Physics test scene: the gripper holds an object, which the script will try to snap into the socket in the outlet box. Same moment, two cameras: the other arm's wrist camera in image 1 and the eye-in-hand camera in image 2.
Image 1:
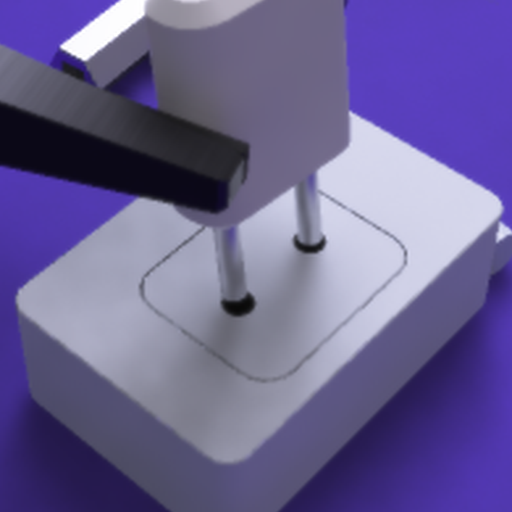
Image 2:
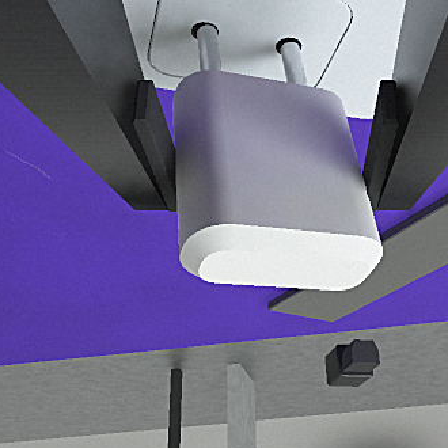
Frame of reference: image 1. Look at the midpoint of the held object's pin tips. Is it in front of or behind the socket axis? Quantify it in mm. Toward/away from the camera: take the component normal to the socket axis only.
behind, 0.6 mm

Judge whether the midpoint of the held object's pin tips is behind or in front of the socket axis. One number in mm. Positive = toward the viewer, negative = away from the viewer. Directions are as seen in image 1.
-0.6

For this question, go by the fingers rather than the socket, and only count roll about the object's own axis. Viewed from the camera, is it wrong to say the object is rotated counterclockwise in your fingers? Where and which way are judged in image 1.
Yes

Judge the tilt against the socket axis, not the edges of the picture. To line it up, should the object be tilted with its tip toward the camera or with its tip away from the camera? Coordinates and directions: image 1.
Tilt it 8° with its tip away from the camera.

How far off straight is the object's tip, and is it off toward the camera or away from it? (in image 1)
8°, toward the camera

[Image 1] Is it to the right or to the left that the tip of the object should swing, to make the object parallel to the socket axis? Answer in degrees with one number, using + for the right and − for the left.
-6
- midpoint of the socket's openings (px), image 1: x=274, y=271
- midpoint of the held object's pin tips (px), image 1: x=273, y=266
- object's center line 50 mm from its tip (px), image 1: x=248, y=15
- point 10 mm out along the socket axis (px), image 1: x=276, y=232
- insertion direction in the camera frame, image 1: [0.01, 0.71, 0.70]
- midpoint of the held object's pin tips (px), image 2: x=249, y=40
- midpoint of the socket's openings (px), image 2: x=247, y=39
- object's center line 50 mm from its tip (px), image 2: x=279, y=222
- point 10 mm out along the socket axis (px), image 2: x=248, y=74
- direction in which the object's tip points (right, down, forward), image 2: [-0.15, -0.76, 0.63]
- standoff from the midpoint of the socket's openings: 0.7 mm
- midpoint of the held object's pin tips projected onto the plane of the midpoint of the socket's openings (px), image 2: x=249, y=37
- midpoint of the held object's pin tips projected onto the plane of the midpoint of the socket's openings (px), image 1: x=273, y=269

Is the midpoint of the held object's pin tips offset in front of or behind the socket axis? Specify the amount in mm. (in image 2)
in front, 0.5 mm
